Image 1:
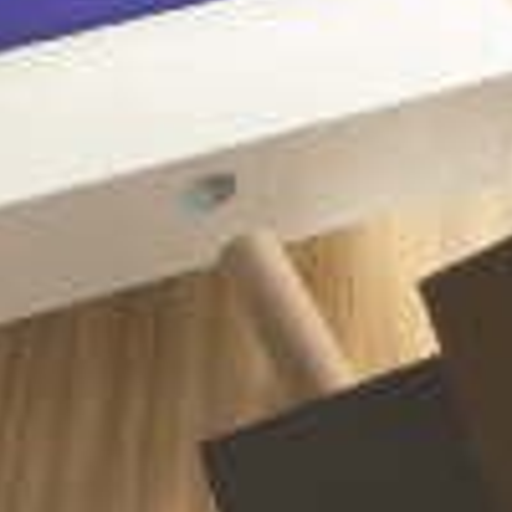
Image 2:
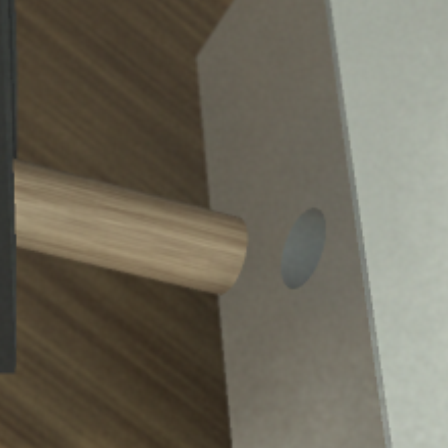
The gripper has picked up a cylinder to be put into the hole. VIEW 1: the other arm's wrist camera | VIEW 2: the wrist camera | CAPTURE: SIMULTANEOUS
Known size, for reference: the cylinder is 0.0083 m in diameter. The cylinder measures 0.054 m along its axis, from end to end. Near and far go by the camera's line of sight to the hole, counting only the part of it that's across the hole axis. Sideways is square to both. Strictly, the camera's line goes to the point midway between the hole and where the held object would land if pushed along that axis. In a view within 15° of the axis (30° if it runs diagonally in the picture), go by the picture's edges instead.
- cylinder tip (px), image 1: x=245, y=248
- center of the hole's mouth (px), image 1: x=207, y=194
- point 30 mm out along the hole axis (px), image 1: x=310, y=372
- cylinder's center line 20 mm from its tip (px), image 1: x=314, y=372
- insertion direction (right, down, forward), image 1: [-0.33, -0.73, 0.61]
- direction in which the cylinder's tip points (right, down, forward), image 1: [-0.33, -0.75, 0.57]
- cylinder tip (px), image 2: x=228, y=256
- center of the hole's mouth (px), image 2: x=303, y=248
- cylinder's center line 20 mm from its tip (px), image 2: x=61, y=214
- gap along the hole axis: 9 mm
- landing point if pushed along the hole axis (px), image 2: x=293, y=274
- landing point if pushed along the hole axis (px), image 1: x=218, y=201
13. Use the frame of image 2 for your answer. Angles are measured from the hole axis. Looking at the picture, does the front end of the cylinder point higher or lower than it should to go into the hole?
higher
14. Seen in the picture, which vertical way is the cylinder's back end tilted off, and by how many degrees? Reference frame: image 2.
Down, 1.8°
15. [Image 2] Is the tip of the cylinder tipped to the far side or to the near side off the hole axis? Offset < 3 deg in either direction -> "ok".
ok
